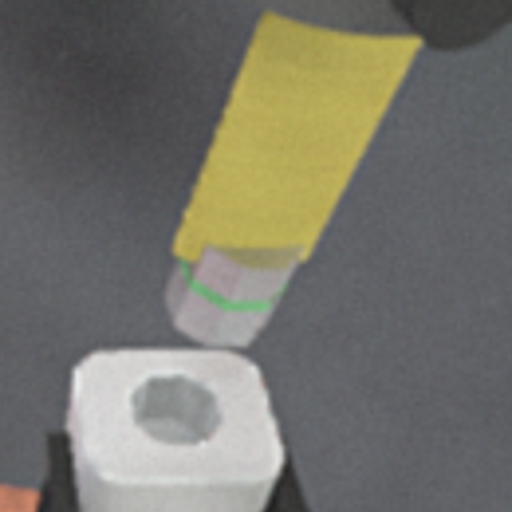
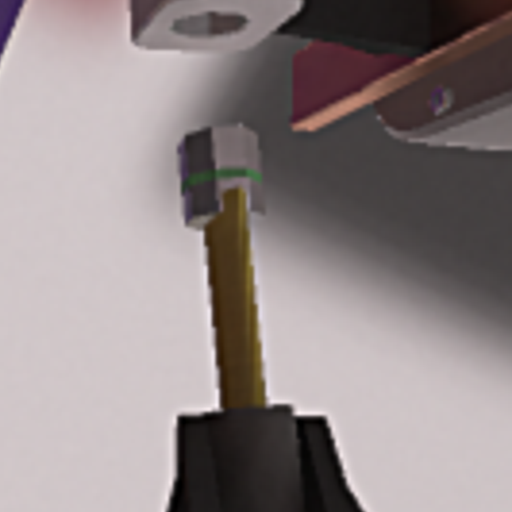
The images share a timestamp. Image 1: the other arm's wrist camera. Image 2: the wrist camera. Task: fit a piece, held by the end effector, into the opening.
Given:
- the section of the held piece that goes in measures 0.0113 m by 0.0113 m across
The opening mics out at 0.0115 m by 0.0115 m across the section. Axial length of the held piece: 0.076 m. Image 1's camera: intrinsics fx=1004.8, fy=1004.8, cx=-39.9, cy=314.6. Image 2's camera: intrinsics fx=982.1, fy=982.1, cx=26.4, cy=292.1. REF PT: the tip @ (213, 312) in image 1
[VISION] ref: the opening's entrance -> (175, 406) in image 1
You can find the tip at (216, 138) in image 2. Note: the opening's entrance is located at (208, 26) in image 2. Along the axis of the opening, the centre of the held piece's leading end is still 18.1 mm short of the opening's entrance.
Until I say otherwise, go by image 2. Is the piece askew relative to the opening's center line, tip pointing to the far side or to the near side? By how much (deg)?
Far side, 6°
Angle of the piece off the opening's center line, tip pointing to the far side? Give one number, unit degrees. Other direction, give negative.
+6
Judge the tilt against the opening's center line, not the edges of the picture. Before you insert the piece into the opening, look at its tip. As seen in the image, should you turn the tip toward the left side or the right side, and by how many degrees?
The right side, 3 degrees
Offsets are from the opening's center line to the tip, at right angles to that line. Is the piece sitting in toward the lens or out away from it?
in
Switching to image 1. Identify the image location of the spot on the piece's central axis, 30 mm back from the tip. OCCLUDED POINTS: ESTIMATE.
(307, 105)
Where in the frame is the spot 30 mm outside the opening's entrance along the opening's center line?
(218, 239)
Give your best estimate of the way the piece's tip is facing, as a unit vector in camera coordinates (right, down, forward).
[-0.12, 0.67, 0.74]
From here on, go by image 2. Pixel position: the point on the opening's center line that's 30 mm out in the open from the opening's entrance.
(215, 216)
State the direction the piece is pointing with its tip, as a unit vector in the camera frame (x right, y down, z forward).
[-0.06, -0.98, 0.18]
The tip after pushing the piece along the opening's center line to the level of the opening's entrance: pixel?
(212, 23)
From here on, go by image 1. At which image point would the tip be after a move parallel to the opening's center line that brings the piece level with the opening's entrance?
(187, 406)
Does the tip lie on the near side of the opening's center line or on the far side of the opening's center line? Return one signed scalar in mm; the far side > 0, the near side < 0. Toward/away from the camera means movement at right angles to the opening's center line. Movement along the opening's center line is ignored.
+0.6
